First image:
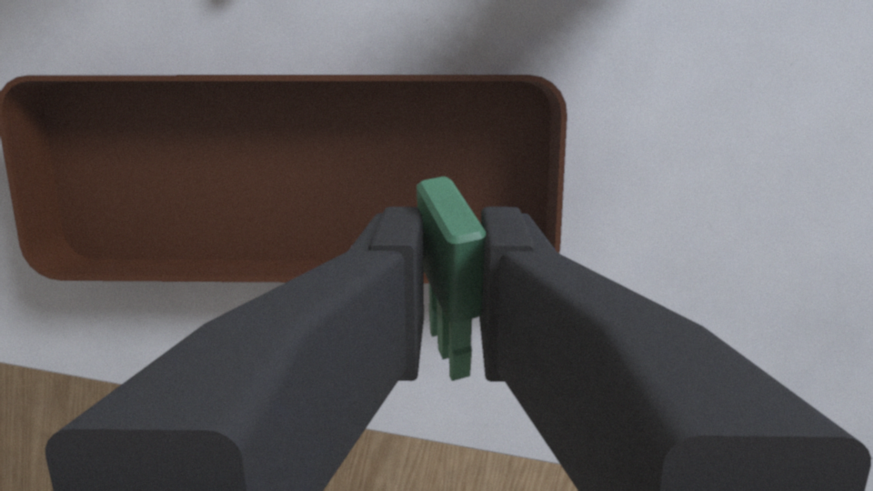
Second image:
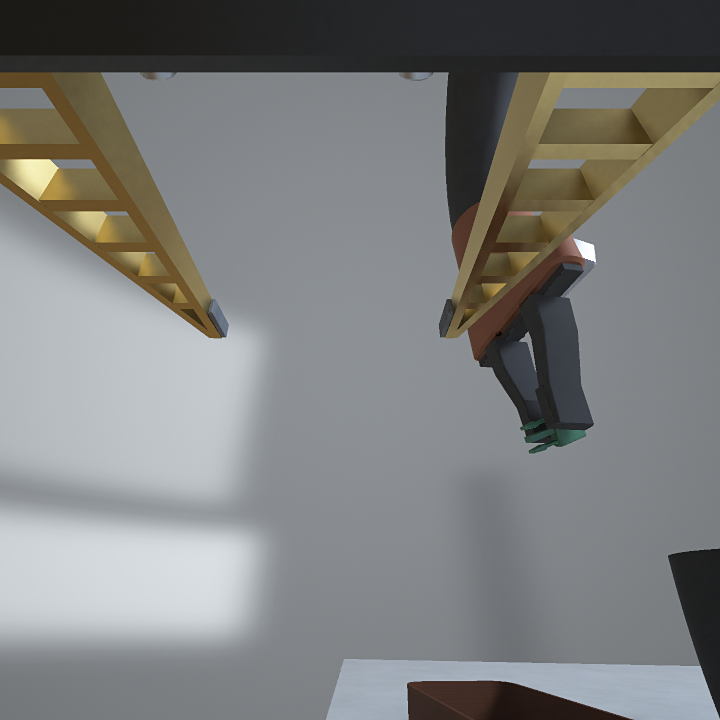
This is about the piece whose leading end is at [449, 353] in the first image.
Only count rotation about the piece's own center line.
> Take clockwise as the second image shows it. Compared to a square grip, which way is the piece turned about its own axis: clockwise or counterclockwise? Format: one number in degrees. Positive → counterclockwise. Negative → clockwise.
-19.6
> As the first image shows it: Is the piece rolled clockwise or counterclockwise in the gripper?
Counterclockwise
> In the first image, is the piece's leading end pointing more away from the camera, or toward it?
Away
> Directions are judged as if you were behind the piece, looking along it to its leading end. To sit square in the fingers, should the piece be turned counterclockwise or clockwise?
Clockwise
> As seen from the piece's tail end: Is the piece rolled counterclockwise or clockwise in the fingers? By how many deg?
Counterclockwise, 19.6°
